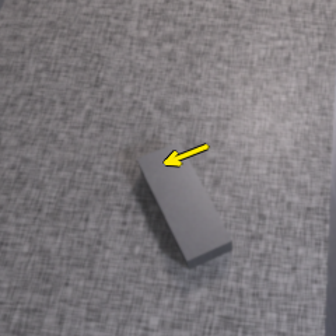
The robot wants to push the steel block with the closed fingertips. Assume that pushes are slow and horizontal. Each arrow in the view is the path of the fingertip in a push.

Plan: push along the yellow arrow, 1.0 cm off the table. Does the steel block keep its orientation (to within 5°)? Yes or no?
No
